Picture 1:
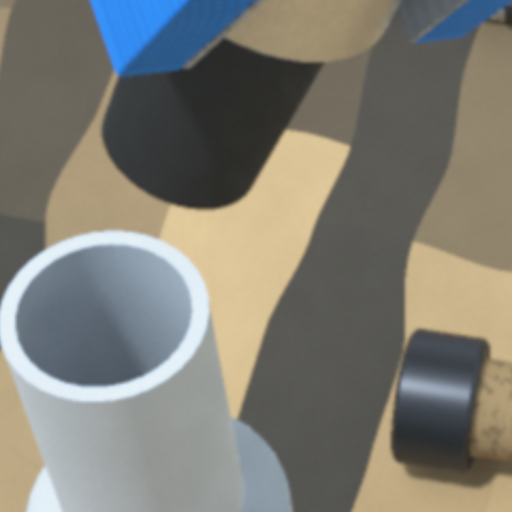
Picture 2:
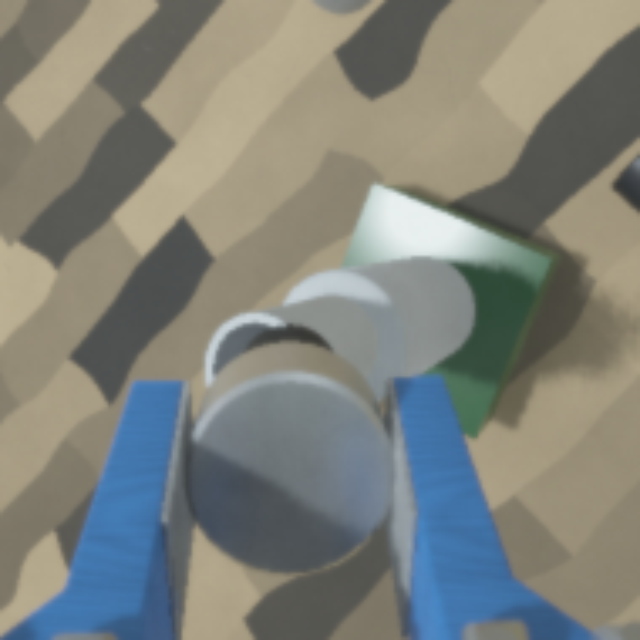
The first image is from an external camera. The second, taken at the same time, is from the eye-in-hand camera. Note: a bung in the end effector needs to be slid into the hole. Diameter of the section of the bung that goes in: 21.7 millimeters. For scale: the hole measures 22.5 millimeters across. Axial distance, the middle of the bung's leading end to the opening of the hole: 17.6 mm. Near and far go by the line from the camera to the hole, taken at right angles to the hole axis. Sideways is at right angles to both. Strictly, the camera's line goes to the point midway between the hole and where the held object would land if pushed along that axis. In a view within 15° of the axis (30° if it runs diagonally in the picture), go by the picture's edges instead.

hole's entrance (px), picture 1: (104, 313)
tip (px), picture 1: (180, 149)
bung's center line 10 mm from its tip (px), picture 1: (206, 92)
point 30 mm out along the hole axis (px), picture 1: (62, 161)
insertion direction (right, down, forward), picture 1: [-0.02, 0.54, 0.84]
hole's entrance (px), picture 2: (256, 372)
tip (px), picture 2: (288, 373)
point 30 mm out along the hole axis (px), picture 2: (185, 400)
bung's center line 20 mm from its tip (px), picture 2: (289, 410)
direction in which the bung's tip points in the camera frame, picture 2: [-0.03, -0.09, 1.00]
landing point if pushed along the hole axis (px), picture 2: (322, 358)
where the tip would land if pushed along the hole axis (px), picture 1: (197, 237)
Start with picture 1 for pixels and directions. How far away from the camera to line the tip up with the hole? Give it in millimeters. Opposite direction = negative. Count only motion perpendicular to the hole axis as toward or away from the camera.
-9.0
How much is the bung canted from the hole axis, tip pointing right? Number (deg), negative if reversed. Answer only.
-25.7
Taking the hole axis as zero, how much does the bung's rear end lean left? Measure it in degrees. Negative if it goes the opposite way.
-25.7
